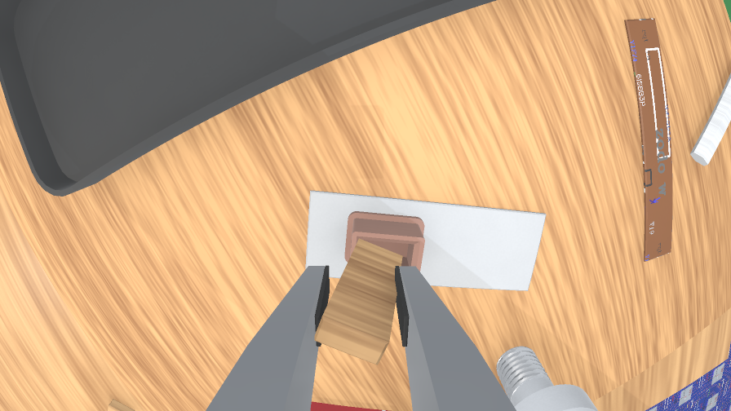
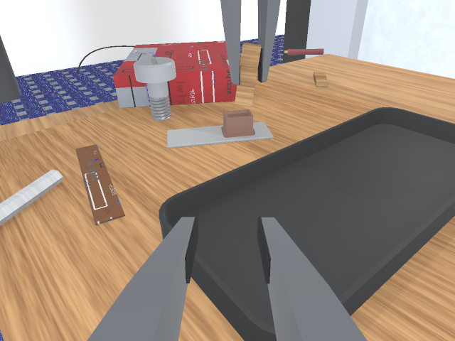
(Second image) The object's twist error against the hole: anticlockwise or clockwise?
The twist error is clockwise.
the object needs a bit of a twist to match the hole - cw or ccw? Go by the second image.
ccw
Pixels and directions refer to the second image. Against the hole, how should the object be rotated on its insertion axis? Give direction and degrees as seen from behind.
Anticlockwise 15°
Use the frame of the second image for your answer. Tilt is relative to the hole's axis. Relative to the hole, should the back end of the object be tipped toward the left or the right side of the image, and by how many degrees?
Toward the left side, 8 degrees
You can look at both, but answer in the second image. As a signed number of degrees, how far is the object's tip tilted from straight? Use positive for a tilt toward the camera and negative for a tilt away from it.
+2°
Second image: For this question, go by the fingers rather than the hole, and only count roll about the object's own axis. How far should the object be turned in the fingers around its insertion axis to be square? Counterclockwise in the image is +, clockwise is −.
20°
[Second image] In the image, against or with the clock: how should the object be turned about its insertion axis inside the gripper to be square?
against the clock
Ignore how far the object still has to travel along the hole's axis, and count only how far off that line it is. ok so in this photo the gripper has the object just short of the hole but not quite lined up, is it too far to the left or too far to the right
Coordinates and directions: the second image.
too far to the right
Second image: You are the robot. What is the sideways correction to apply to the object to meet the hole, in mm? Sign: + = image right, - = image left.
-4.6 mm
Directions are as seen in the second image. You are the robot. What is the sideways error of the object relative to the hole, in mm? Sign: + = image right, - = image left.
+4.6 mm
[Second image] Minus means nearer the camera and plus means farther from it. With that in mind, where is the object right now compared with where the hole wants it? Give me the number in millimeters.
-3.2 mm
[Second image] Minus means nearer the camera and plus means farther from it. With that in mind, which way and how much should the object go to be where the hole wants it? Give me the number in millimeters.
+3.2 mm
